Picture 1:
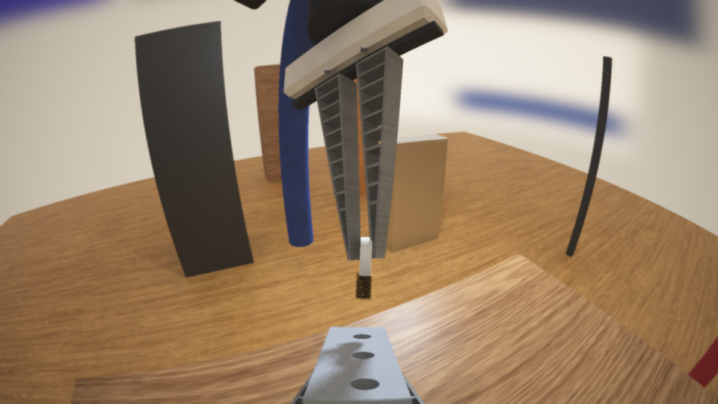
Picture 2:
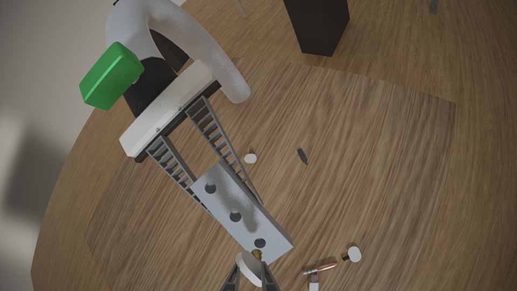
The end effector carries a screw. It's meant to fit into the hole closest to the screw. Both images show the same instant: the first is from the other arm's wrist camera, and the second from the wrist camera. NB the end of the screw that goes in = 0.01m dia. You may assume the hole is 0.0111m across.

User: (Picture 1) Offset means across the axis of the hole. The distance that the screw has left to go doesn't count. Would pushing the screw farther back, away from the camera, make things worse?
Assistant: No

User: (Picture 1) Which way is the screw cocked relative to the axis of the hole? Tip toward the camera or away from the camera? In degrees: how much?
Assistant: Away, 2 degrees

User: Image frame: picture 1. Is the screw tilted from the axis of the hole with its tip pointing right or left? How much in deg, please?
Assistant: Left, 3 degrees

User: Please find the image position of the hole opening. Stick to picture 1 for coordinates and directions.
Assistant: (362, 336)

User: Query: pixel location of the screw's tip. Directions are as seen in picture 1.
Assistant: (363, 298)

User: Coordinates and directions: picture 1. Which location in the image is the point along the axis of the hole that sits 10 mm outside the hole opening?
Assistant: (362, 320)

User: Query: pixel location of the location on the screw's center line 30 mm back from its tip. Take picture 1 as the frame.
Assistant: (365, 247)

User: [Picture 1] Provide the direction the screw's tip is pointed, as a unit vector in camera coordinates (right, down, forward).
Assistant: [-0.04, 0.99, -0.11]

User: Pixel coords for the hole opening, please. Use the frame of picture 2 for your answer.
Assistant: (260, 243)

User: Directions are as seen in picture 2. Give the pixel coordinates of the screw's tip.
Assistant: (256, 253)

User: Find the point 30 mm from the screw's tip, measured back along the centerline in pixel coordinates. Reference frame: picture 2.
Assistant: (252, 272)

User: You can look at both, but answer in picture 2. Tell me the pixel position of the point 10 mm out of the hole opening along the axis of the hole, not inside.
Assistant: (259, 247)

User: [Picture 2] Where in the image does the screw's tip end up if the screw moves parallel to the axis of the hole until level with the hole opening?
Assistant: (257, 241)

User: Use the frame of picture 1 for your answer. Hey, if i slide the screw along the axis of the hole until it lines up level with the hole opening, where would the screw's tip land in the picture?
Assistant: (363, 337)

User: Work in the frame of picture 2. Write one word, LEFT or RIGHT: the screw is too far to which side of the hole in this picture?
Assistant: LEFT

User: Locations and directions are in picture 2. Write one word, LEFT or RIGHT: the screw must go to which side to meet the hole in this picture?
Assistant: RIGHT
